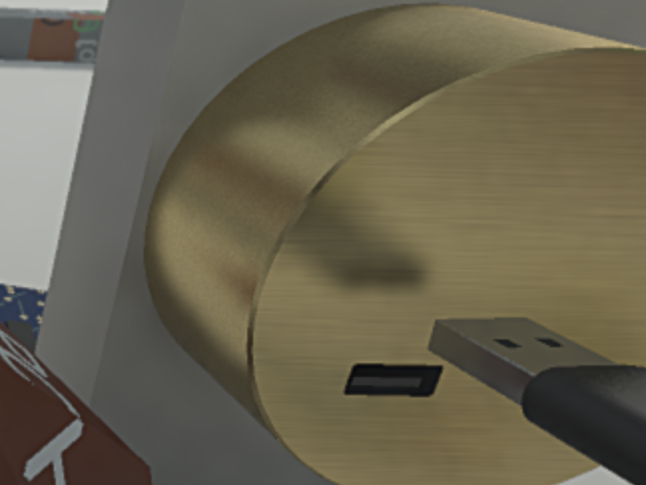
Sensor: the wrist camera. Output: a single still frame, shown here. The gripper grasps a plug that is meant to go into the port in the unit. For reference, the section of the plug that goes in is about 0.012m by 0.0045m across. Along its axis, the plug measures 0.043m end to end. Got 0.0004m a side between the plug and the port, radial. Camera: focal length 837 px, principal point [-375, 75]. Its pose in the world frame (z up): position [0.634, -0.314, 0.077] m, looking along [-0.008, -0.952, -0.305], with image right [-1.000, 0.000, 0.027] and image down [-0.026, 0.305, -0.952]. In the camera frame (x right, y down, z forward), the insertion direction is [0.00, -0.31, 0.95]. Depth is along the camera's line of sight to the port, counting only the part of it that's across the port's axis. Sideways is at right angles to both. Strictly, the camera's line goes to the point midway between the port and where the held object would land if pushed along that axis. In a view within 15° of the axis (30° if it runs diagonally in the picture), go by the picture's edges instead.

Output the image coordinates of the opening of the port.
[393, 380]
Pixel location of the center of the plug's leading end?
[475, 332]
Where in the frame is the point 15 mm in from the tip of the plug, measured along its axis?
[614, 409]
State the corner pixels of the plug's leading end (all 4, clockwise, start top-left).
[433, 318], [525, 316], [515, 347], [424, 349]
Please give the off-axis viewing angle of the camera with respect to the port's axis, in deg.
53°
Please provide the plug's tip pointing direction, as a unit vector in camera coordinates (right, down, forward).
[-0.04, -0.27, 0.96]
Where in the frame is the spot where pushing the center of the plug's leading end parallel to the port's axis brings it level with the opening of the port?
[427, 303]
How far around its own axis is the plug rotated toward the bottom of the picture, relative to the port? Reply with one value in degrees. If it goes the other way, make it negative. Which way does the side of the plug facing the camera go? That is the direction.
2
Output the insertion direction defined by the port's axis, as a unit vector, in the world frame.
[0.00, -1.00, 0.00]
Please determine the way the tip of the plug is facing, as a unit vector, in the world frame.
[0.04, -1.00, -0.04]
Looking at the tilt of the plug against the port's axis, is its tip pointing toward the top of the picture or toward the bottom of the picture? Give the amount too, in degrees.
Down, 3°
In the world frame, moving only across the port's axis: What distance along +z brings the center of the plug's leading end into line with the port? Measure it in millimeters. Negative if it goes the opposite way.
-12.3
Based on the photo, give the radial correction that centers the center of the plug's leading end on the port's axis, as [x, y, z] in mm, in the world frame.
[0.8, 0.0, -12.3]
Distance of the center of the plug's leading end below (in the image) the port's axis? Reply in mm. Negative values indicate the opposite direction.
-10.9
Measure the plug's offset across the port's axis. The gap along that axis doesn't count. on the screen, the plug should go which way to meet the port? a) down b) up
a
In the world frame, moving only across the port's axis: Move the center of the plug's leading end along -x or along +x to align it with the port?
+x
